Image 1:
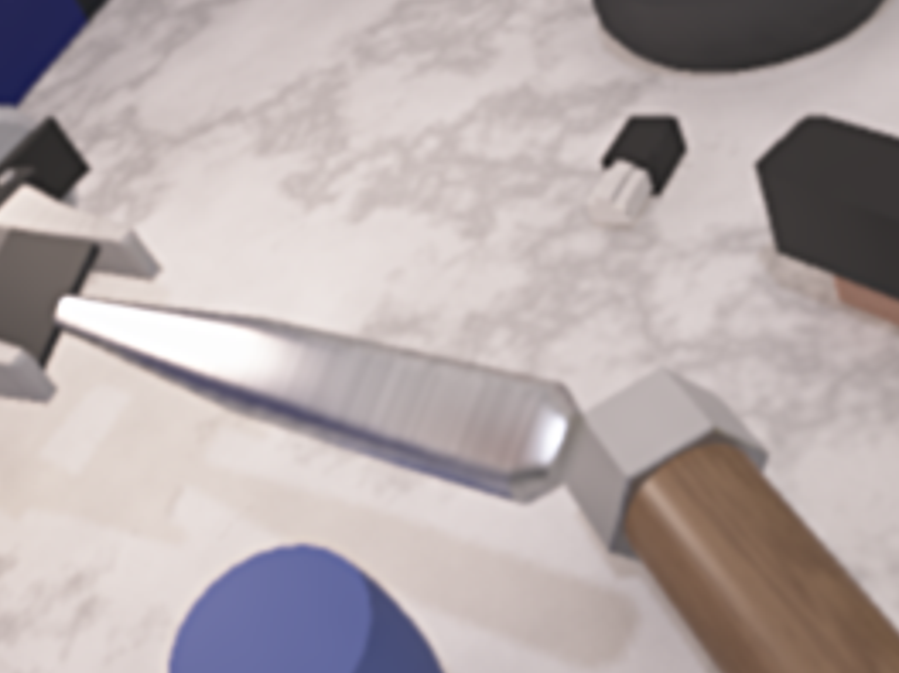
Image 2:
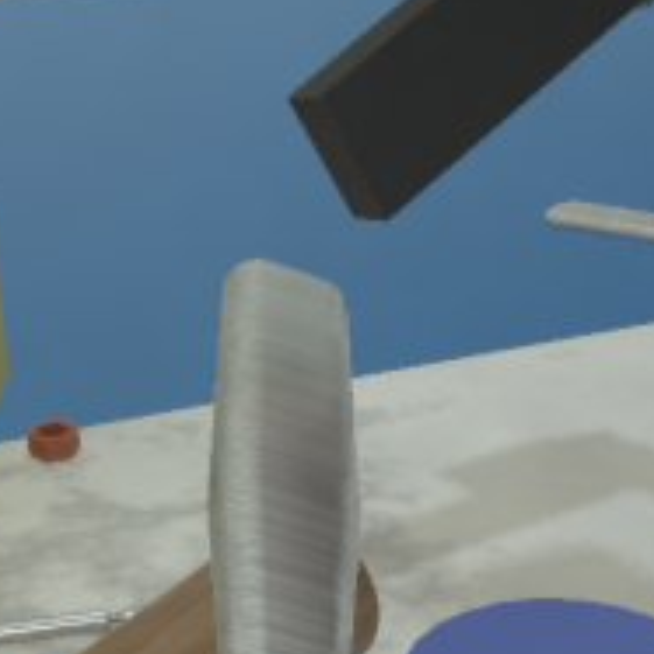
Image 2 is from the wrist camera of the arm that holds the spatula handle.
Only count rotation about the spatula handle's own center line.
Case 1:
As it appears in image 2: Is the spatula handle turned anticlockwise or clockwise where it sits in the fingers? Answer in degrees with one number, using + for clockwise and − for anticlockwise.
19.4
